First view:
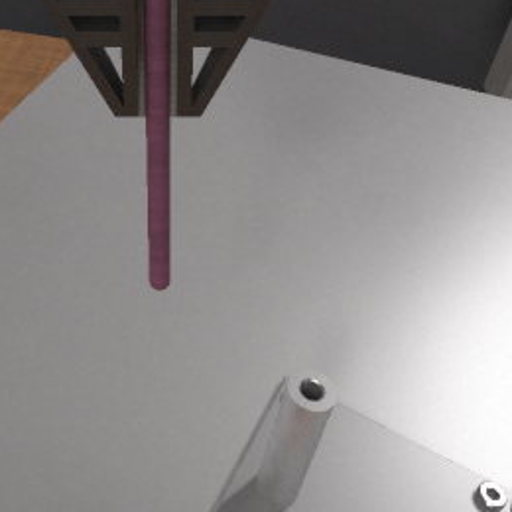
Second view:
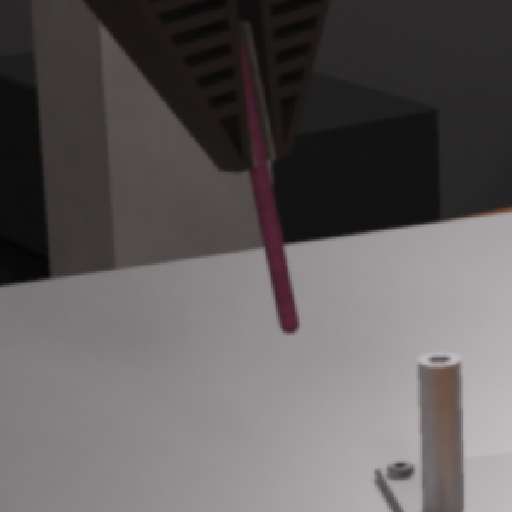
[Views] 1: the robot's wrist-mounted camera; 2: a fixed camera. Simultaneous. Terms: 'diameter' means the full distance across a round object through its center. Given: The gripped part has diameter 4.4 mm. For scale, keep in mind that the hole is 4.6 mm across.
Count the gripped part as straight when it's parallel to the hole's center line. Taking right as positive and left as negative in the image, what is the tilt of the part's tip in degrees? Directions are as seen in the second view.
8°
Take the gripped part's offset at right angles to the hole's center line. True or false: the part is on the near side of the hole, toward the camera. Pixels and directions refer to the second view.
True
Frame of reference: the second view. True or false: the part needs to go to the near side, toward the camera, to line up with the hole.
False
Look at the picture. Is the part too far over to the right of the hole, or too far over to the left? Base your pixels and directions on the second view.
left
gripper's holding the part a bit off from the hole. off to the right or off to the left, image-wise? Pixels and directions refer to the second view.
to the left
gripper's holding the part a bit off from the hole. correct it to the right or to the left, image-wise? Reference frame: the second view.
to the right
